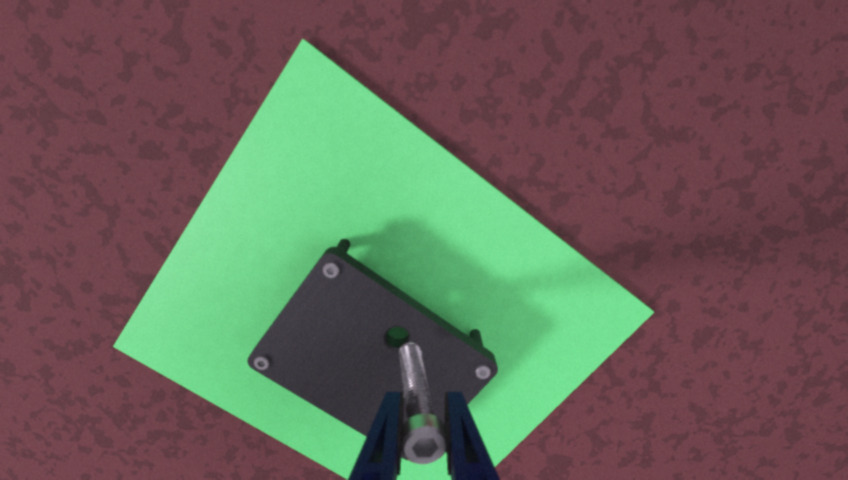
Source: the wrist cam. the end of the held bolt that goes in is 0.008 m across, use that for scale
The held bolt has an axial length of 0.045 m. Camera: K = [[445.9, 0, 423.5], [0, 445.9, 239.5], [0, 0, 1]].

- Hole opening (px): (397, 338)
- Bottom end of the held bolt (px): (410, 351)
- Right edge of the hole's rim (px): (409, 339)
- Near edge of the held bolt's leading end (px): (410, 342)
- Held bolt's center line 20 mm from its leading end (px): (415, 386)
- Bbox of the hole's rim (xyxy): [385, 328, 409, 349]
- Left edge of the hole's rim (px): (385, 337)
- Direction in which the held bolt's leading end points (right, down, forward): [-0.12, -0.31, 0.94]
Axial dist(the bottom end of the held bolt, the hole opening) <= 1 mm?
No
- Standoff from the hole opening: 12 mm
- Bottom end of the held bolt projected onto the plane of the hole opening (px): (410, 334)
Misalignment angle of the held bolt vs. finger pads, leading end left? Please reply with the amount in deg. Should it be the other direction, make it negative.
7
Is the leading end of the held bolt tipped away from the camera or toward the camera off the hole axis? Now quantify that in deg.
1 degree away
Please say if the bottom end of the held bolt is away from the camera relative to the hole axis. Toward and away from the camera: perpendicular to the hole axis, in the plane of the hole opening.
No
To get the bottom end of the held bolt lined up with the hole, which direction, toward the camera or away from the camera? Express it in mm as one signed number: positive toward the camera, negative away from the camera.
-2
